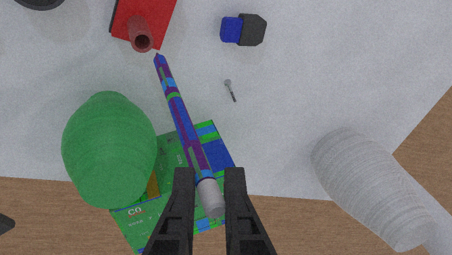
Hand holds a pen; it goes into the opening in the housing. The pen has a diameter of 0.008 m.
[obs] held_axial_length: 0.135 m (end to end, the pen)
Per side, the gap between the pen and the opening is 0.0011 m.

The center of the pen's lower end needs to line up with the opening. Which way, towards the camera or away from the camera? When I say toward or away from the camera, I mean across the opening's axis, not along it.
towards
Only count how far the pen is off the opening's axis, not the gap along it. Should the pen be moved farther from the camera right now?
No
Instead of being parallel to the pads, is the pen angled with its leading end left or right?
left
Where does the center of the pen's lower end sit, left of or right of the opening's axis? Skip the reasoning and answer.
right
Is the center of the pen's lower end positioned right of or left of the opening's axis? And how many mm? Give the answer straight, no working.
7 mm right
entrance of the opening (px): (142, 42)
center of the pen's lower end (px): (156, 53)
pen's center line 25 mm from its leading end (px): (163, 69)
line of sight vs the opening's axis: 22°
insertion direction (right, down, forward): [-0.28, -0.59, 0.75]
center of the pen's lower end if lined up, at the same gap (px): (143, 46)
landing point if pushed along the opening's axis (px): (155, 48)
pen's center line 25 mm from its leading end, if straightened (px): (163, 69)
